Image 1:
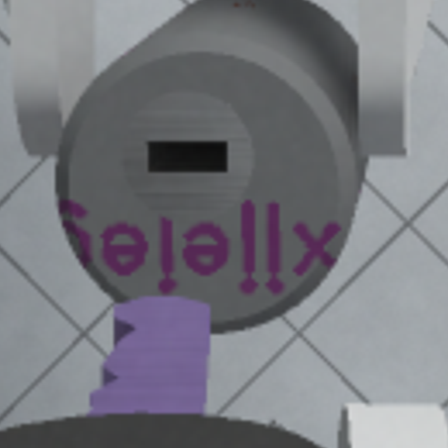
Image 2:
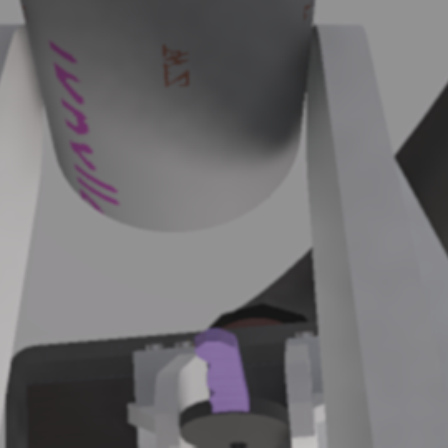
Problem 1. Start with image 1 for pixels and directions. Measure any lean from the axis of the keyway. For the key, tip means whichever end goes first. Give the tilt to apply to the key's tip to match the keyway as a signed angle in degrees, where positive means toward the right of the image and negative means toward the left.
+6°
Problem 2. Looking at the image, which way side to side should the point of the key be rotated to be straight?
Right
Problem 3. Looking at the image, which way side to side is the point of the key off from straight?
Left
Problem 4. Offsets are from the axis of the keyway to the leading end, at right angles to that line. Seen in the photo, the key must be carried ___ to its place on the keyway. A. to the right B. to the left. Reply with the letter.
B
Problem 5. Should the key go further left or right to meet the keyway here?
left
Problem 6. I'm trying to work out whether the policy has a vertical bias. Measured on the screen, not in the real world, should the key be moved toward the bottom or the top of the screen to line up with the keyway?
Top
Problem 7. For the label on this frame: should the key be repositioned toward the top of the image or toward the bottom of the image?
Top
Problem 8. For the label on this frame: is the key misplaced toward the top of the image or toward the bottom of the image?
Bottom
